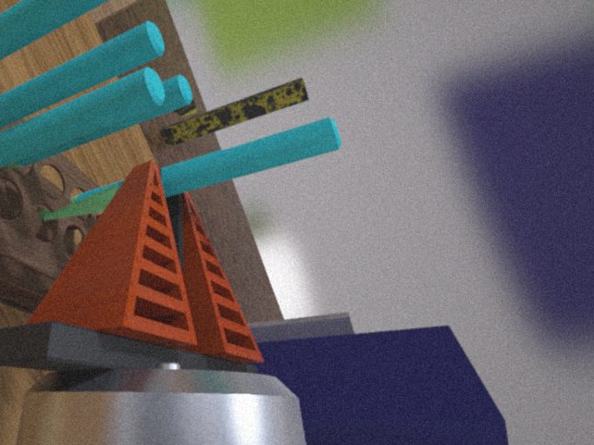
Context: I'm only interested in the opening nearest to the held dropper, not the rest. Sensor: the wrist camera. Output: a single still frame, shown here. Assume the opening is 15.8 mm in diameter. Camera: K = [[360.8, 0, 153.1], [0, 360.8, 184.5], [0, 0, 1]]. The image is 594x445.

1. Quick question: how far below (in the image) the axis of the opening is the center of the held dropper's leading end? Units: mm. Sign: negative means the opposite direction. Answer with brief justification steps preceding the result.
Leading end at (45, 218), opening at (44, 222)
Gap along the axis ≈ 1.0 mm
Pushed straight in, it lands at (43, 218)
Its miss has a component of 3.9 px up in the image
Scale that way ≈ 2.55 px/mm
Offset = 3.9 / 2.55 = 1.5 mm
Answer: -1.5
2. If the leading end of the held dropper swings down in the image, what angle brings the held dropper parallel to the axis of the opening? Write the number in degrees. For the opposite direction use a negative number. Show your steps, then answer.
Leading end at (45, 218)
50 mm back along its center line: (159, 184)
If it were straight, that would be at (158, 184)
The difference has a component of 0.0 px up in the image
At about 2.96 px/mm, that's 0.0 / 2.96 = 0.0 mm
Its back end leans asin(0.0 / 50) = 0° that way
Answer: 0
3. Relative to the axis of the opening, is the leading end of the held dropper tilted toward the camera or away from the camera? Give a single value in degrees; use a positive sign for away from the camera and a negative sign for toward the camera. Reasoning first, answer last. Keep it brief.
Leading end at (45, 218)
50 mm back along its center line: (159, 184)
If it were straight, that would be at (158, 184)
The difference has a component of 0.1 px away from the camera
At about 1.12 px/mm, that's 0.1 / 1.12 = 0.1 mm
Its back end leans asin(0.1 / 50) = 0° that way
Answer: 0
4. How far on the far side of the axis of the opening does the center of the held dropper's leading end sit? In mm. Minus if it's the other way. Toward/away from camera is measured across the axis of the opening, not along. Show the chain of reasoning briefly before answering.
Leading end at (45, 218), opening at (44, 222)
Gap along the axis ≈ 1.0 mm
Pushed straight in, it lands at (43, 218)
Its miss has a component of 0.0 px toward the camera
Scale that way ≈ 1.74 px/mm
Offset = 0.0 / 1.74 = 0.0 mm
Answer: 0.0
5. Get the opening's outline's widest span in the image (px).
40 px
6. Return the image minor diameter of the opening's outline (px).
28 px
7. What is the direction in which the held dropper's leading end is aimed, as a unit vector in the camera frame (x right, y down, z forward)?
[-0.88, 0.26, 0.39]
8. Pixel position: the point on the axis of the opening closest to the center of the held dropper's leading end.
(46, 221)
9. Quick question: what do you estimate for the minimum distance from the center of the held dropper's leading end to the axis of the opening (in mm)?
1.5 mm
